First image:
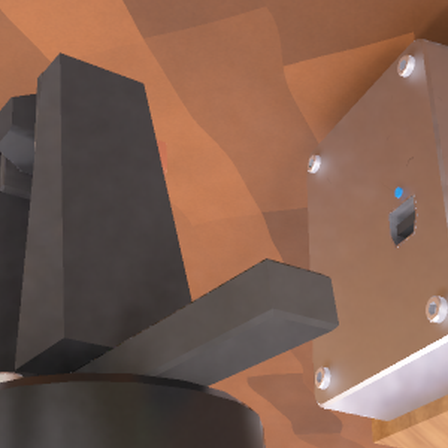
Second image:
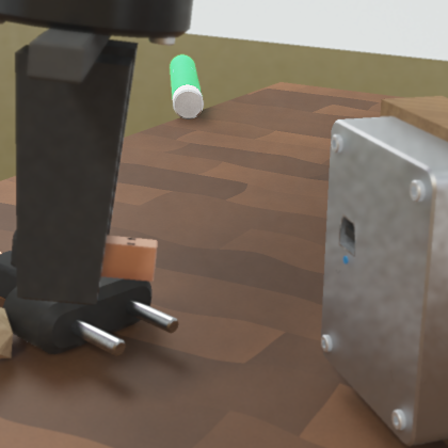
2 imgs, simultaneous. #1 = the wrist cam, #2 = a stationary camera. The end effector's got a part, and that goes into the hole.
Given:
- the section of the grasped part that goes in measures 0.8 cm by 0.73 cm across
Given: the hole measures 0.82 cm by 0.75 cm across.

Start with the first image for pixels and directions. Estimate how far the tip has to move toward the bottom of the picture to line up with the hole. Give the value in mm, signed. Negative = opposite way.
-2
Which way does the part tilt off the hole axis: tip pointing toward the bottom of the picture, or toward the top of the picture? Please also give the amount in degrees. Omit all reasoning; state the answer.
Down, 3°
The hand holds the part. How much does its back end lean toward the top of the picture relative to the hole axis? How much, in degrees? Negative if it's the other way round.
+3
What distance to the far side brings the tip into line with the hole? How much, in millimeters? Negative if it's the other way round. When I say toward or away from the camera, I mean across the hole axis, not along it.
-2
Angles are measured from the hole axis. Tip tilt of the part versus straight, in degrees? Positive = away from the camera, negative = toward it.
+16°
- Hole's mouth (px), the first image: (402, 222)
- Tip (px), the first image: (155, 170)
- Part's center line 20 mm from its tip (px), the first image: (59, 139)
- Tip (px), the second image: (155, 259)
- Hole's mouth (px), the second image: (347, 234)
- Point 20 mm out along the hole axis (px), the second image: (270, 242)
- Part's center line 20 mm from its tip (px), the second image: (63, 250)
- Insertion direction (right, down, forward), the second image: [0.94, -0.09, 0.34]
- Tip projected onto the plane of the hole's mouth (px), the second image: (352, 238)
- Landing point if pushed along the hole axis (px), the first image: (394, 228)
